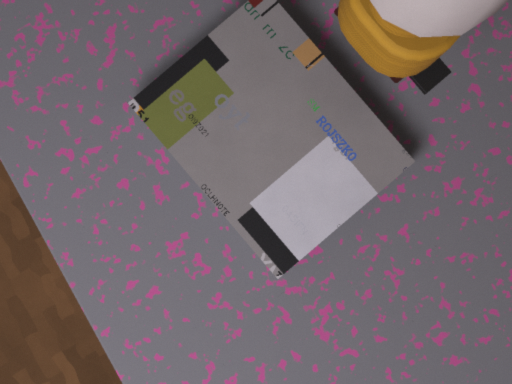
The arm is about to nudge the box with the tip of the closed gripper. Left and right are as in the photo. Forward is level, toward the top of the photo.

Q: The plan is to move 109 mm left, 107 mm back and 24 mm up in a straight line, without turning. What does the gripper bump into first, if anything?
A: The box
